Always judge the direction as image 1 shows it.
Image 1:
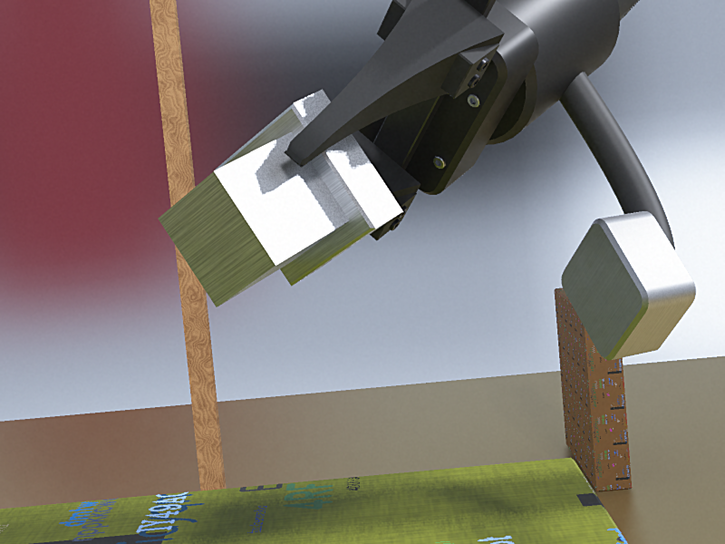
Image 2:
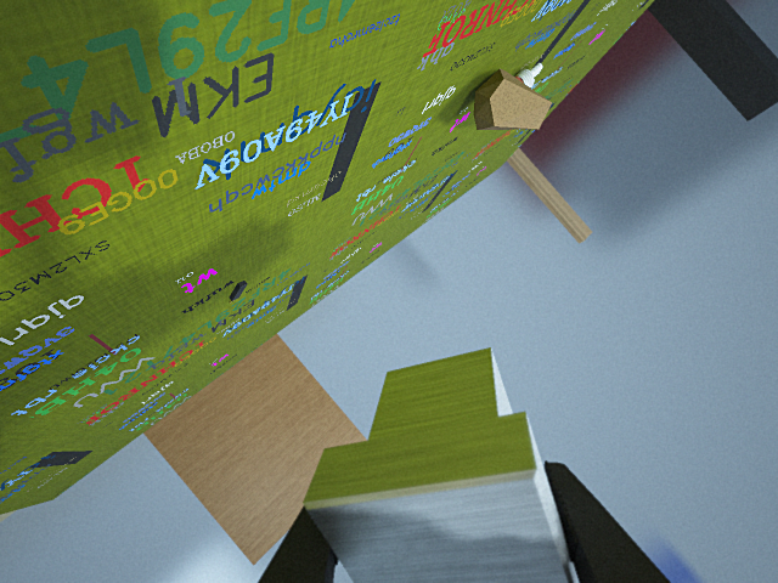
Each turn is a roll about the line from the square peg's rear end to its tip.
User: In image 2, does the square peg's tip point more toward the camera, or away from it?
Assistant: away
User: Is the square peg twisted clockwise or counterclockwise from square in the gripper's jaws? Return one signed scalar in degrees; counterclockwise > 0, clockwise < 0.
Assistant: -18
